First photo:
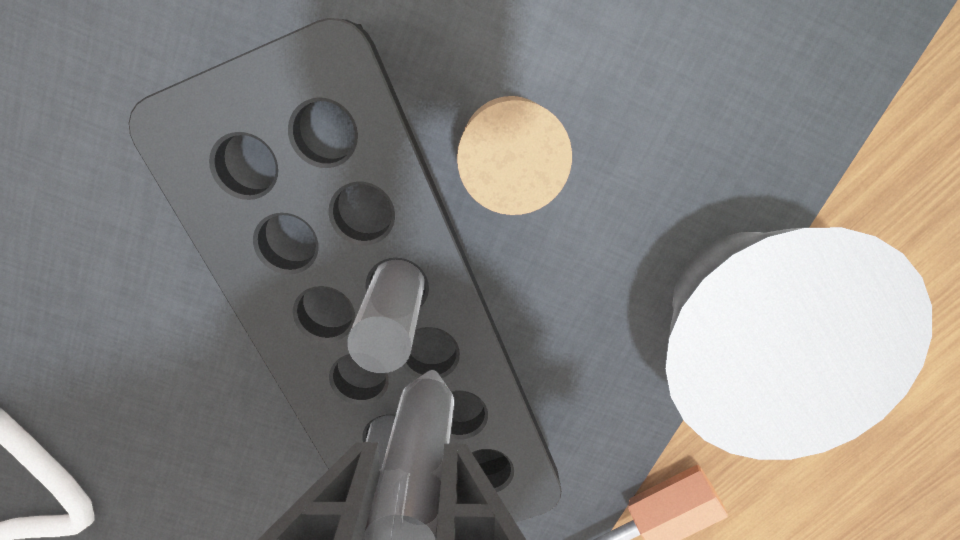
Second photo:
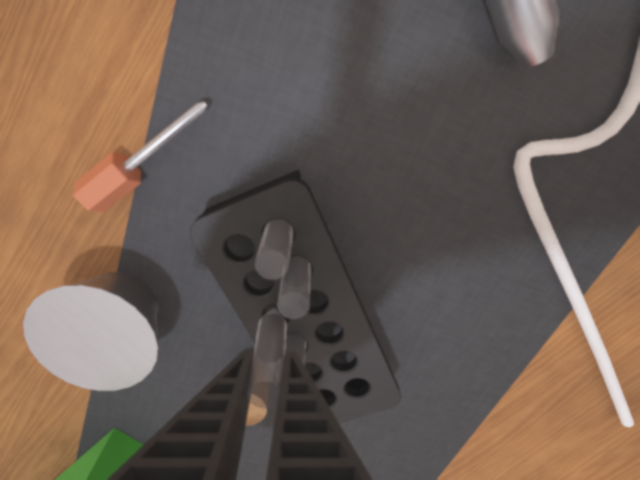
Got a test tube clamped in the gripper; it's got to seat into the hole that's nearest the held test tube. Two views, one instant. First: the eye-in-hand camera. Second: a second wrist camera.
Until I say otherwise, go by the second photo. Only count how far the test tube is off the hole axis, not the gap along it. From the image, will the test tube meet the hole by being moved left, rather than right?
No

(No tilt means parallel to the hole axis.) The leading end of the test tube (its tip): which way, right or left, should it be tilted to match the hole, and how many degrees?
Right, 2°

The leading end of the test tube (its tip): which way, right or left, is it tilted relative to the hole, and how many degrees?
Left, 2°

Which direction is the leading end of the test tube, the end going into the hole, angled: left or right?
left

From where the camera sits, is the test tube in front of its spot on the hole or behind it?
in front
